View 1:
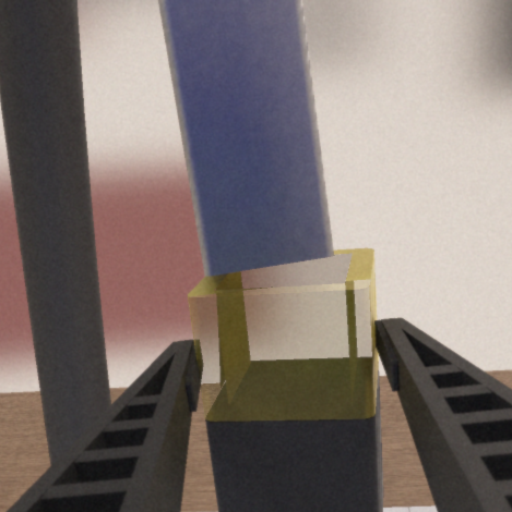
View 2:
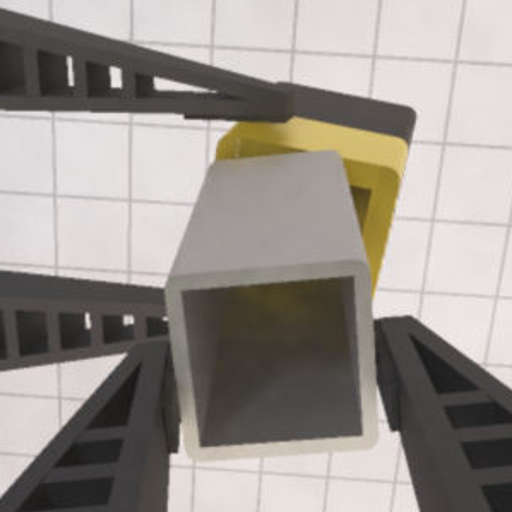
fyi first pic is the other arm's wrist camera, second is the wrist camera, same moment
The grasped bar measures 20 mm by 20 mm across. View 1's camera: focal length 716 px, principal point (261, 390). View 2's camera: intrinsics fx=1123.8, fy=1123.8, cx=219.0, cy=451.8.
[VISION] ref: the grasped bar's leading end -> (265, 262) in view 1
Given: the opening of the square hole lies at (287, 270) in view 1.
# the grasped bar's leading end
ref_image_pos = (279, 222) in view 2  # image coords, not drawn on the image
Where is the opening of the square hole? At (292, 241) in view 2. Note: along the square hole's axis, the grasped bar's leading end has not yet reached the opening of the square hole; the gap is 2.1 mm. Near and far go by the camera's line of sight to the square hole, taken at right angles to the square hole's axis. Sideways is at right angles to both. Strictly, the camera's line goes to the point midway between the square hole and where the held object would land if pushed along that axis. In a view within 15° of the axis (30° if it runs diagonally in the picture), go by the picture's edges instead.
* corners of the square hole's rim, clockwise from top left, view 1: (239, 260), (352, 253), (345, 283), (214, 290)
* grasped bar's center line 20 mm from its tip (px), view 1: (246, 135)
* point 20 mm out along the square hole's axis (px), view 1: (276, 145)
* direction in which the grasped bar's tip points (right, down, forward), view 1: [0.15, 0.96, 0.24]
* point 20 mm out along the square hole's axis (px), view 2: (271, 282)
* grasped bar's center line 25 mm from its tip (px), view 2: (277, 264)
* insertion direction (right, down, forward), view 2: [0.20, -0.45, 0.87]
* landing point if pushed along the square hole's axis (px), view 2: (281, 218)
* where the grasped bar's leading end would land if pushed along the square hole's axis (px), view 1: (266, 275)
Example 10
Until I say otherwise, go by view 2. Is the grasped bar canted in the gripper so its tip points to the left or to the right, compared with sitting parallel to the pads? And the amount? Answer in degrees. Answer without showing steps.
2 deg right
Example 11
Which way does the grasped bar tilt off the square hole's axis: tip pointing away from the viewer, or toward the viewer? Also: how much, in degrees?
7 deg away
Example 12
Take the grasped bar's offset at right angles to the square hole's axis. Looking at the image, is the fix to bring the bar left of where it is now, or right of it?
The fix is to bring it right.
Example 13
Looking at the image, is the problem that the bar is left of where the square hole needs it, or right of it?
It's left of it.
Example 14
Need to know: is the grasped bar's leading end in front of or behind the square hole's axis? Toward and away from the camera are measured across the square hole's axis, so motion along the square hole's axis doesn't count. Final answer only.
in front
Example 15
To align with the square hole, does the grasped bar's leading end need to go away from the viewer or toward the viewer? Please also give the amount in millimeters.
2 mm away
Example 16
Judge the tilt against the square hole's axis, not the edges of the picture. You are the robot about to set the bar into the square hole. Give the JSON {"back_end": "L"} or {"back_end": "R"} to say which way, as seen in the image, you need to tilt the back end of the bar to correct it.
{"back_end": "L"}
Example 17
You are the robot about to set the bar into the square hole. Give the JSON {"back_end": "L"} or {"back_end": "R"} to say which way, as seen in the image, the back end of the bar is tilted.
{"back_end": "R"}
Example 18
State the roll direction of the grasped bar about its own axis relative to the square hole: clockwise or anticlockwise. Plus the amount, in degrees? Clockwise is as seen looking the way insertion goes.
15 deg anticlockwise
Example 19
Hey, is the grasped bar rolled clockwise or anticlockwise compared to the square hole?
anticlockwise
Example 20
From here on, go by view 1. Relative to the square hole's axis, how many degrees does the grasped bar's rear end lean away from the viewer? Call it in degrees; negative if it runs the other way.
9
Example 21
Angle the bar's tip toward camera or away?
away
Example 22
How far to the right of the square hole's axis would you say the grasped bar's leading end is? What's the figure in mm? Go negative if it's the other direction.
-4
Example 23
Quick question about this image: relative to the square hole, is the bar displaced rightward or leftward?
It's displaced leftward.
